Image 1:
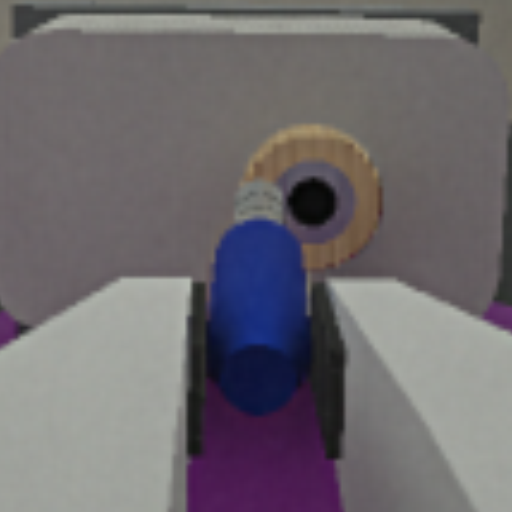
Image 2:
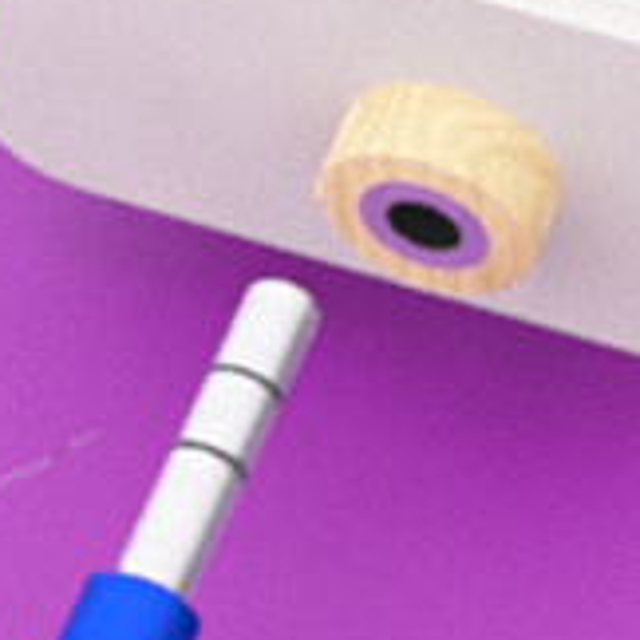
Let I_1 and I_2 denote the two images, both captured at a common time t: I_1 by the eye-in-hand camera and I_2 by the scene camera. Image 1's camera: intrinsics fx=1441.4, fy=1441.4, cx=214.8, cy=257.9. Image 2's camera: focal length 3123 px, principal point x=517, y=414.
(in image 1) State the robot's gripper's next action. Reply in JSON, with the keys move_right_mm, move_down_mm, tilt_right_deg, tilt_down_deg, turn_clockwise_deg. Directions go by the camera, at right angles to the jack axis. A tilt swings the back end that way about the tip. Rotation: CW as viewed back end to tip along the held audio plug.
{"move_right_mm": 7.6, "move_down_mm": 2.4, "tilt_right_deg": 1, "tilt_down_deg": -2, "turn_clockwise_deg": 0}
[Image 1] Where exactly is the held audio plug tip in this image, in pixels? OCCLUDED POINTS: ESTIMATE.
x=259, y=202
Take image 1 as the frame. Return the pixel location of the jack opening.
x=312, y=202
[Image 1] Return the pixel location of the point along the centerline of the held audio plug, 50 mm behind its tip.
x=258, y=314
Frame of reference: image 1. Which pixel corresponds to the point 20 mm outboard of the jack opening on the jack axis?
x=321, y=233
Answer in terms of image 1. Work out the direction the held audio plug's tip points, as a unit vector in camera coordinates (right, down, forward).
[0.03, -0.26, 0.97]
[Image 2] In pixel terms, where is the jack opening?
x=423, y=225
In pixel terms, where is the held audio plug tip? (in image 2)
x=288, y=297
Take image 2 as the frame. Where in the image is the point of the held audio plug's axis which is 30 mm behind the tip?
x=143, y=604
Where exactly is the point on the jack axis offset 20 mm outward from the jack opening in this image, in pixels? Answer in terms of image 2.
x=341, y=416
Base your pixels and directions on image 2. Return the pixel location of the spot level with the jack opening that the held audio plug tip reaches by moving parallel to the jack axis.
x=338, y=185
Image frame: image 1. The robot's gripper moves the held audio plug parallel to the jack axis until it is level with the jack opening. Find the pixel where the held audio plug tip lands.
x=257, y=185
